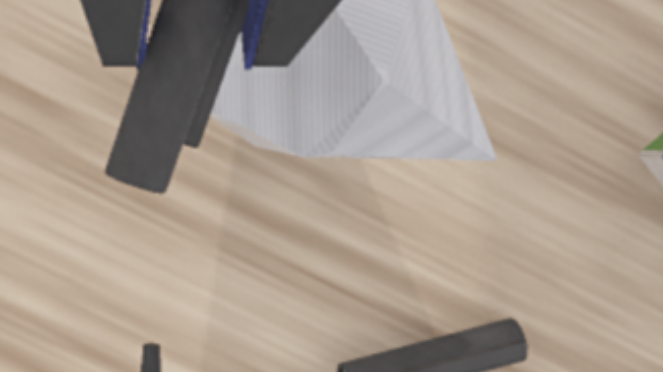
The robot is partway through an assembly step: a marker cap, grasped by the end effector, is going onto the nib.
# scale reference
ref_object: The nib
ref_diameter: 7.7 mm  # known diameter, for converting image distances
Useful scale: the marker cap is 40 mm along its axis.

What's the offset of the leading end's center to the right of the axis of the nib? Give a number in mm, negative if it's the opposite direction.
-3
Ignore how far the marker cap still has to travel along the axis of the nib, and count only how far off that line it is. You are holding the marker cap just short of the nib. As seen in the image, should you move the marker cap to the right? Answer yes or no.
Yes
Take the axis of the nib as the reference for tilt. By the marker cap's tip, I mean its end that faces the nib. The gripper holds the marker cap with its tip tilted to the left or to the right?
The tip is tilted to the left.
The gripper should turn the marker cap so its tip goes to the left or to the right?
So the tip goes to the right.
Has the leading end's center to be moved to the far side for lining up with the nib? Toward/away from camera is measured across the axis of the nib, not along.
No
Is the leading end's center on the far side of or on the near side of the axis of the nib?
Far side
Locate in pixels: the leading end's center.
(134, 183)
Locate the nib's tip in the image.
(151, 345)
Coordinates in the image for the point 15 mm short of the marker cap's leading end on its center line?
(166, 90)
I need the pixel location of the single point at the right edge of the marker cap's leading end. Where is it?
(165, 193)
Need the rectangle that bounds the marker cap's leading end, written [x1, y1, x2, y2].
[103, 172, 165, 194]
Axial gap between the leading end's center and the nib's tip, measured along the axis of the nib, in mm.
16 mm
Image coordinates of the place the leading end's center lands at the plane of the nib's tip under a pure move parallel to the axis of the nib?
(131, 282)
